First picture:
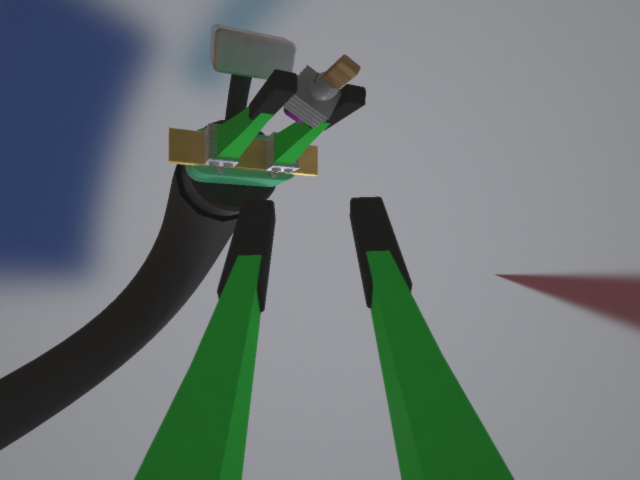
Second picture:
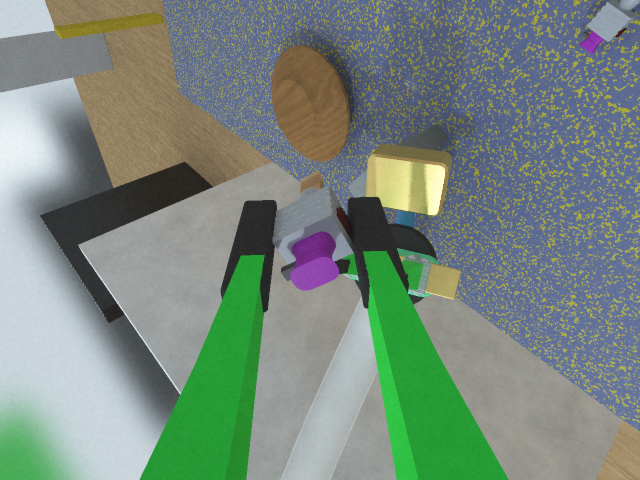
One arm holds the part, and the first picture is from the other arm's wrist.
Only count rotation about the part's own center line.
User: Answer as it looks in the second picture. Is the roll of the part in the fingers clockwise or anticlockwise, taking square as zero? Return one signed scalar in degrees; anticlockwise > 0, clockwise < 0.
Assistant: 27
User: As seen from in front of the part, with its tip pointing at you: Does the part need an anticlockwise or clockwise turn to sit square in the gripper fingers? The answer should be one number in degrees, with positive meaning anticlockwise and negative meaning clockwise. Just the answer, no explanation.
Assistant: 27
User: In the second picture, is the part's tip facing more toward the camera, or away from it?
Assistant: away
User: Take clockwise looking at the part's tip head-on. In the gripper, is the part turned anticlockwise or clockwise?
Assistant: clockwise
